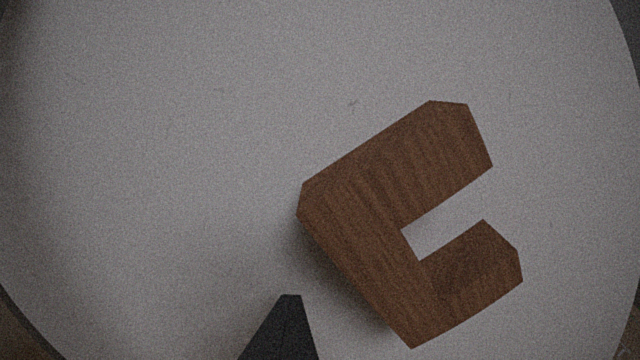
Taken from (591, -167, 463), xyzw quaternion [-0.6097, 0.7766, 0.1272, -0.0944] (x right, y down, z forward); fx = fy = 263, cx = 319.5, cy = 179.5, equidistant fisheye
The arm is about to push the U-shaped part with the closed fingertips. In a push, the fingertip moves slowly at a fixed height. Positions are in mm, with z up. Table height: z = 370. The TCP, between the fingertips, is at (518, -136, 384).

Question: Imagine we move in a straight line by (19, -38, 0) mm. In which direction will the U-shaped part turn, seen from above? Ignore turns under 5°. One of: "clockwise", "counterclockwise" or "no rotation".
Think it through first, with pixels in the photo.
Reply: The push goes from (292, 300) to (378, 245).
In the photo, it goes mostly right.
The center of mass is at (416, 245).
The push's line passes above the center of mass.
Pushing right, above the center of mass, turns it clockwise.
Answer: clockwise
